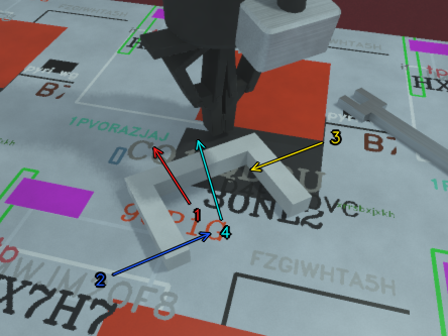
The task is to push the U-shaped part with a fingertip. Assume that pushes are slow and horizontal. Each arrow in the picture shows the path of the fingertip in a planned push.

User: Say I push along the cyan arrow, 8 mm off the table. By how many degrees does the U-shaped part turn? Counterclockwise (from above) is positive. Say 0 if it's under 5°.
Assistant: 0

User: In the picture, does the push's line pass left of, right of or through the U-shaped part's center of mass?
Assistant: Through it

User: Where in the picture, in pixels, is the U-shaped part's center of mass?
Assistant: (210, 184)

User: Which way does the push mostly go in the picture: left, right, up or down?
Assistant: up

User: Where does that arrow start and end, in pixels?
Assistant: From (221, 219) to (198, 140)
